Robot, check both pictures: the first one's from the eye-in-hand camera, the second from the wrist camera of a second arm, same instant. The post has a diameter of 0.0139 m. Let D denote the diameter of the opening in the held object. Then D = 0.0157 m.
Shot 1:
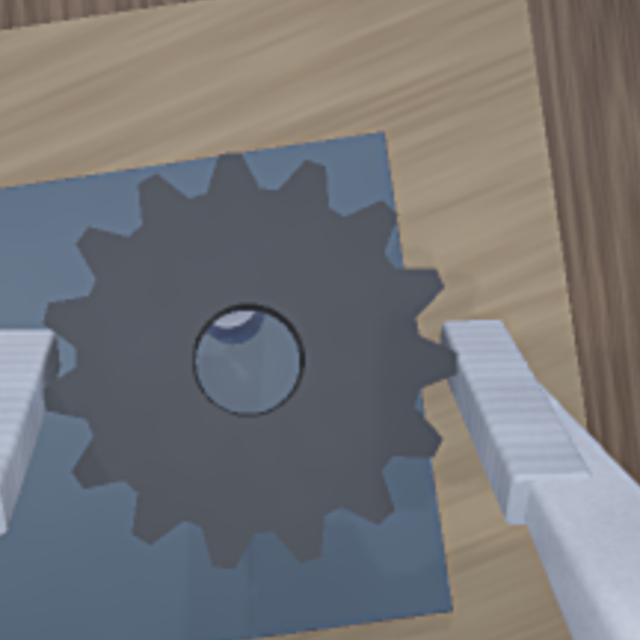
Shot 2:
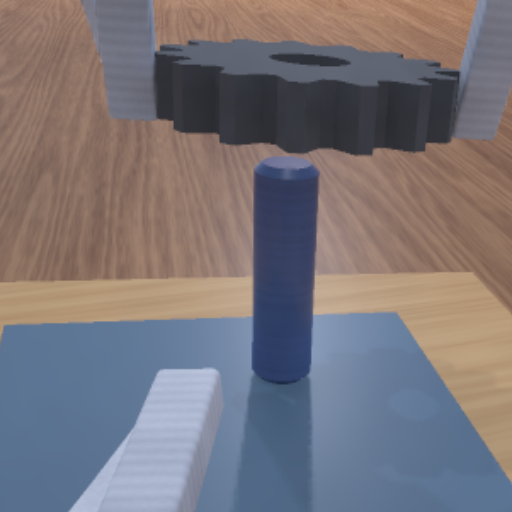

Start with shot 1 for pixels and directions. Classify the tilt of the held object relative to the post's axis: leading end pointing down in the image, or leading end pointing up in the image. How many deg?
1 degree down
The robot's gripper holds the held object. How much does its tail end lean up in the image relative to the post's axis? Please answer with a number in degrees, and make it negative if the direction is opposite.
+1
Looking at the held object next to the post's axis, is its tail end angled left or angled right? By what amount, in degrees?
1 degree right
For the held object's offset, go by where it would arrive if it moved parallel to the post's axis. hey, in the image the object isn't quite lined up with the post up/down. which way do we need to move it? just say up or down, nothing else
up
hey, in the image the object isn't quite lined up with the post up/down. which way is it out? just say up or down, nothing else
down
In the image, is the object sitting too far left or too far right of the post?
Right
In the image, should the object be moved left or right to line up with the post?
Left
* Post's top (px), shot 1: x=227, y=295
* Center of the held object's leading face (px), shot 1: x=247, y=362
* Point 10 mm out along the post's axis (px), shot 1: x=225, y=290
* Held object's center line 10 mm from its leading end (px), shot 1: x=248, y=360
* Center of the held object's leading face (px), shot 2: x=307, y=121
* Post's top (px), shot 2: x=287, y=162
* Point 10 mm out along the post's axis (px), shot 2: x=288, y=114
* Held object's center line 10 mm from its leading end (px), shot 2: x=309, y=67
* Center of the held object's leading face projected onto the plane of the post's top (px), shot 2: x=305, y=177
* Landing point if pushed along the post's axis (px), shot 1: x=248, y=362
